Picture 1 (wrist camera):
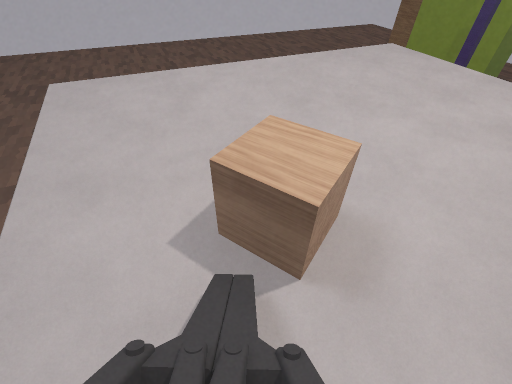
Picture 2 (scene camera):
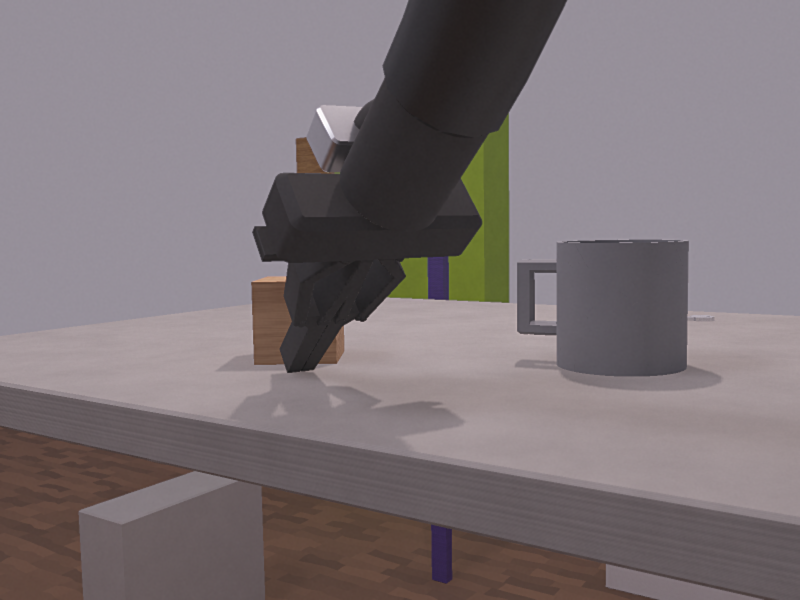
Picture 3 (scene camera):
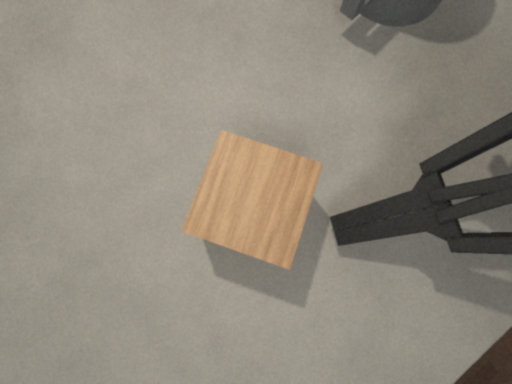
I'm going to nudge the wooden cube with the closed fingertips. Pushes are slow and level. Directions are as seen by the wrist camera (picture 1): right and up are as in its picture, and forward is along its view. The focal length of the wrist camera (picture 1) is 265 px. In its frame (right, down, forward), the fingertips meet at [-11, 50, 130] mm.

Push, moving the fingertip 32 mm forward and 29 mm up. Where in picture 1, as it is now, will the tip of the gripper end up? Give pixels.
[238, 225]

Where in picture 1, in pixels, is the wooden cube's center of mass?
[284, 192]

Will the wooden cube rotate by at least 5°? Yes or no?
Yes
